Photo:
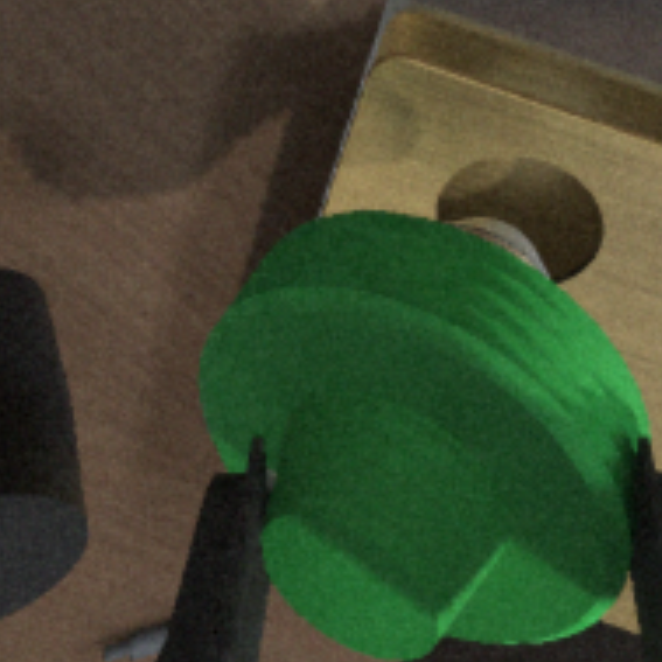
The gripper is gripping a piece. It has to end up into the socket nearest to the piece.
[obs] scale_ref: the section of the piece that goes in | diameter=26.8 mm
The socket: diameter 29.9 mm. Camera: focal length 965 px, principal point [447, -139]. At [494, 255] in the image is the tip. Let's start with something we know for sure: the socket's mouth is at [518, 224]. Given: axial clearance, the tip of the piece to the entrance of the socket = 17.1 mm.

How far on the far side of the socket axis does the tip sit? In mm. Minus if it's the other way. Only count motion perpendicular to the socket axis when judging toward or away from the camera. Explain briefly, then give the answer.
Tip at [494, 255], socket at [518, 224]
Gap along the axis ≈ 17.1 mm
Pushed straight in, it lands at [505, 180]
Its miss has a component of 40.4 px to the near side
Scale that way ≈ 4.47 px/mm
Offset = 40.4 / 4.47 = 9.0 mm
Final answer: -9.0
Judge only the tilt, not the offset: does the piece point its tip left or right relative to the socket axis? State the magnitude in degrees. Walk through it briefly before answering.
Tip at [494, 255]
50 mm back along its center line: [353, 571]
If it were straight, that would be at [447, 596]
The difference has a component of 97.0 px left
At about 8.99 px/mm, that's 97.0 / 8.99 = 10.8 mm
Its tail end leans asin(10.8 / 50) = 12° that way, so its tip points right
Final answer: Right, 12 deg
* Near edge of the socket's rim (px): [527, 156]
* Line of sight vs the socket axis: 43 deg
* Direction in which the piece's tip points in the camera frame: [0.36, -0.36, 0.86]
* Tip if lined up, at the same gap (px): [509, 301]
